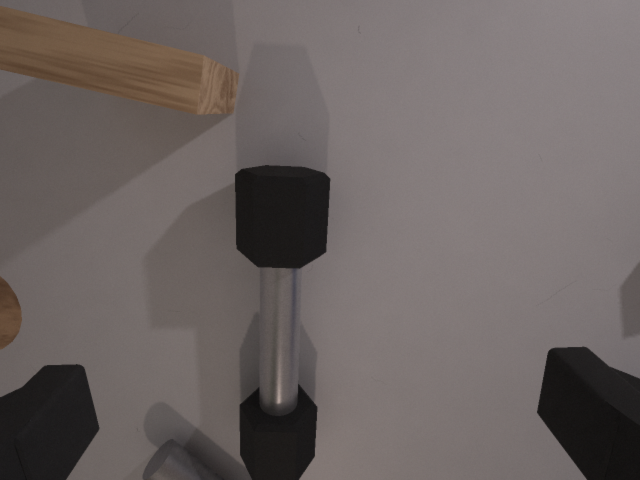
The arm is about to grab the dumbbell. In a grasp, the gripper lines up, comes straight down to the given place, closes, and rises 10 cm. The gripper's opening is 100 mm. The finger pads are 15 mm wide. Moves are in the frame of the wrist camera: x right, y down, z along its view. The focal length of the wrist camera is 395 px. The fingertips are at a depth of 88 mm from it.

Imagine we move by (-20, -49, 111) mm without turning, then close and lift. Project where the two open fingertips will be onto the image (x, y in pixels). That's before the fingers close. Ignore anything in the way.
(180, 211) and (378, 205)

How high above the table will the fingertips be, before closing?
35 mm

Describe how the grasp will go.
It slips out of the fingers as they lift.
